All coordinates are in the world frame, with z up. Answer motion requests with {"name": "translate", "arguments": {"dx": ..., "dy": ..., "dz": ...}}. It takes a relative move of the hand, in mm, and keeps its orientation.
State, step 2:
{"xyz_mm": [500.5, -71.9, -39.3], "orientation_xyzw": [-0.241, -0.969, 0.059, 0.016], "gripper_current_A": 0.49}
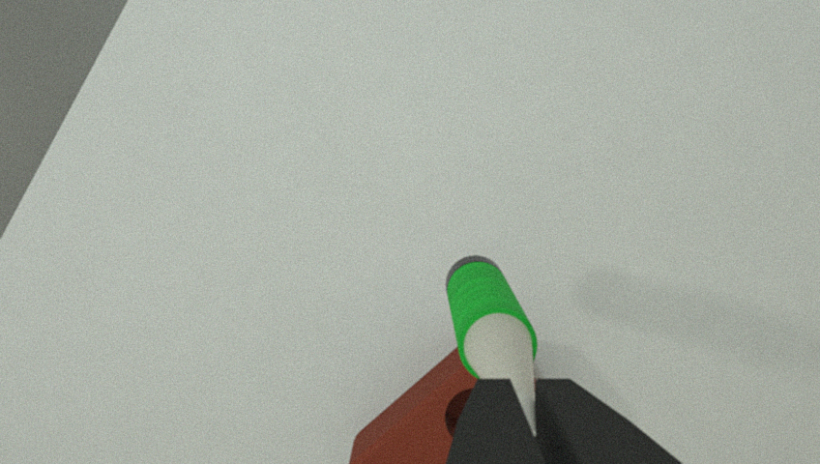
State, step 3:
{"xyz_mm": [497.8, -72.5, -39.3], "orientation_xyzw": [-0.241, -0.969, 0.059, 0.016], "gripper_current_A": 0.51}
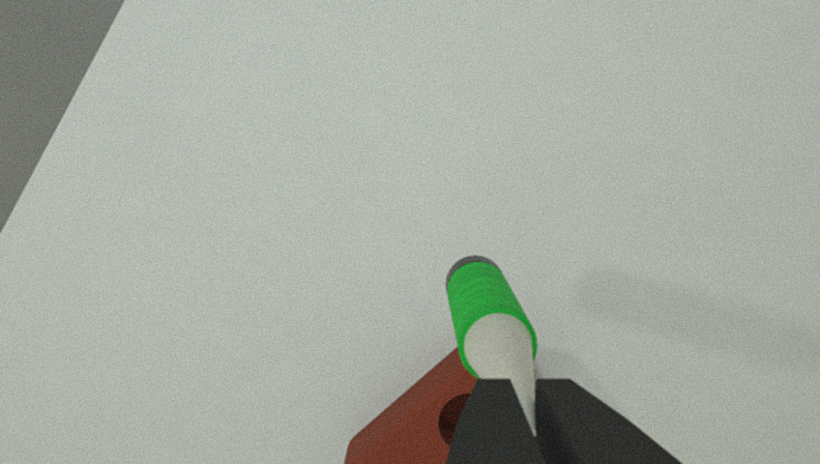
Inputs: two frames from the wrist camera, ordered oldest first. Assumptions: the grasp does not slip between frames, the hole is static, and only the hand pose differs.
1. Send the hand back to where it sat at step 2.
{"name": "translate", "arguments": {"dx": 2.7, "dy": 0.6, "dz": 0.0}}
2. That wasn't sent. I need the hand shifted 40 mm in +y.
{"name": "translate", "arguments": {"dx": 0.0, "dy": 40.0, "dz": 0.0}}
